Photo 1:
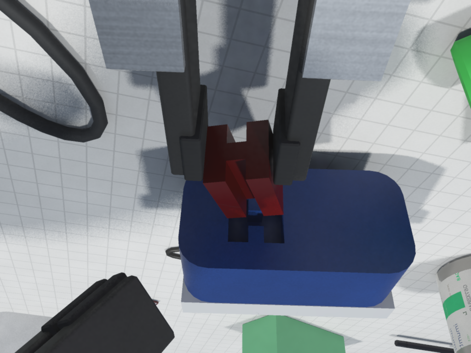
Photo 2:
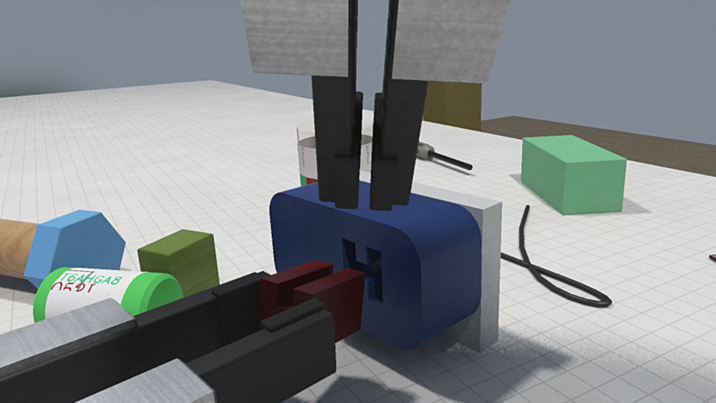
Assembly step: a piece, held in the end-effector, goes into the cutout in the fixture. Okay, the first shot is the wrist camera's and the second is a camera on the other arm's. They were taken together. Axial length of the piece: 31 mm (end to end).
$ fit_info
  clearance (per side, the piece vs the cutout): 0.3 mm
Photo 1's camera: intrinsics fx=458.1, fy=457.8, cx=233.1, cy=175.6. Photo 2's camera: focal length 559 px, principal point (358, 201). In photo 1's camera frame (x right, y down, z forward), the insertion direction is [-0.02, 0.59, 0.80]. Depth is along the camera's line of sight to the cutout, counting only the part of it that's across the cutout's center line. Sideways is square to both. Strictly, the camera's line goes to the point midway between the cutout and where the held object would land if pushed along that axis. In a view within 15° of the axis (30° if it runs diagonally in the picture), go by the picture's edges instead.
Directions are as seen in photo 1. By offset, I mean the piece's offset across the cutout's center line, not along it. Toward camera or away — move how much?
4.3 mm toward the camera.
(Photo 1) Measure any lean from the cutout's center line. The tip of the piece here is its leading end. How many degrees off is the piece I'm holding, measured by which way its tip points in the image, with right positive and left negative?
13.6°
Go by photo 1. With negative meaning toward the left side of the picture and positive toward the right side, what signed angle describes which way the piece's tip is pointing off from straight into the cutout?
+13.6°
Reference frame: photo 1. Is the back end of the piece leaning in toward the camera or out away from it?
toward
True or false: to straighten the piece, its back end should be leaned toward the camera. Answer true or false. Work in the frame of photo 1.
false
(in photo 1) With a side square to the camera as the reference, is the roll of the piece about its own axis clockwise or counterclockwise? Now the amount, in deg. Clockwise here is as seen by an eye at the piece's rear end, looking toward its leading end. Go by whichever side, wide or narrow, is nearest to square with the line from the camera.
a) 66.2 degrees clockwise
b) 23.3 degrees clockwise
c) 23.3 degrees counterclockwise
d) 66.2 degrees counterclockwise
b
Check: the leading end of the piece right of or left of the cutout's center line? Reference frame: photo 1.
Left
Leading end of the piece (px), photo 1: (255, 190)
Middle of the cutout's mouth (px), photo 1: (256, 218)
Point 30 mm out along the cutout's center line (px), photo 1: (261, 173)
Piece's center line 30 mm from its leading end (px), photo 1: (237, 152)
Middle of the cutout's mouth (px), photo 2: (361, 271)
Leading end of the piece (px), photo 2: (338, 294)
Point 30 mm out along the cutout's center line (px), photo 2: (299, 297)
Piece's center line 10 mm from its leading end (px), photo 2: (322, 300)
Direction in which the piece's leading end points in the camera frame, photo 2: [0.54, -0.11, 0.83]
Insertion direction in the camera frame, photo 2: [0.74, -0.23, 0.63]
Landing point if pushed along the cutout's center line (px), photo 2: (364, 282)
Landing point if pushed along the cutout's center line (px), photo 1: (253, 208)
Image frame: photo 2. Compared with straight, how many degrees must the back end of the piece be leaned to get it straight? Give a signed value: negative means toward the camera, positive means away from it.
+17.6°
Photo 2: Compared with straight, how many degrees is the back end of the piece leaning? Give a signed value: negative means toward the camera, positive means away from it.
-17.6°
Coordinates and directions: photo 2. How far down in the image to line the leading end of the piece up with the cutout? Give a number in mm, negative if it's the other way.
-4.4
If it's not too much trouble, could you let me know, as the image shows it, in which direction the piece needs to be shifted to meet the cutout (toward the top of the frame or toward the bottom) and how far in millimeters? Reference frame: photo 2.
Toward the top of the frame, 4.4 mm
